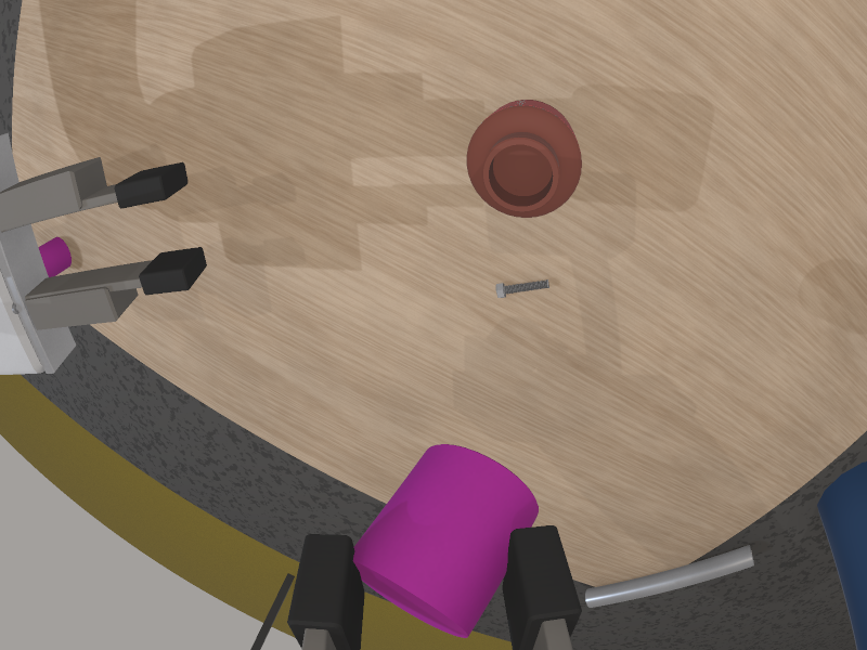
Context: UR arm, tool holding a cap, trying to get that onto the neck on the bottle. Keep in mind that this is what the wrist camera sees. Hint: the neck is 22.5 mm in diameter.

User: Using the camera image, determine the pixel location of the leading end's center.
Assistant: x=479, y=486

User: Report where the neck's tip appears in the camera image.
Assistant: x=520, y=176

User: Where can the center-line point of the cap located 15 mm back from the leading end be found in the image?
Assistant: x=441, y=545

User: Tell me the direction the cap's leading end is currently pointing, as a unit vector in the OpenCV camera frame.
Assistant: [0.52, -0.60, 0.61]

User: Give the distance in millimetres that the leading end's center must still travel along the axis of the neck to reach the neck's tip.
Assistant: Can't tell exactly when looking along the axis: about 65 to 79 mm. A side view would settle it.

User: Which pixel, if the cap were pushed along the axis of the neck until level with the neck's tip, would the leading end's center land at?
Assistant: x=513, y=309

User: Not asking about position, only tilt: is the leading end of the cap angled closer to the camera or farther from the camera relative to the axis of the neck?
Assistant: Closer

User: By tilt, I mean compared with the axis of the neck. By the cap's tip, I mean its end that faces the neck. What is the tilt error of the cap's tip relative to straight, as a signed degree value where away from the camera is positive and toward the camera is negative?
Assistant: -12°

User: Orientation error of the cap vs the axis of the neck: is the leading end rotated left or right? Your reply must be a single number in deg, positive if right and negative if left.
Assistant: +17

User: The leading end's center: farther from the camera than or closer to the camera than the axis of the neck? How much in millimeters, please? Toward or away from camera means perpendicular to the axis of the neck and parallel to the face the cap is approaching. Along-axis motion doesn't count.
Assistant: 44 mm farther
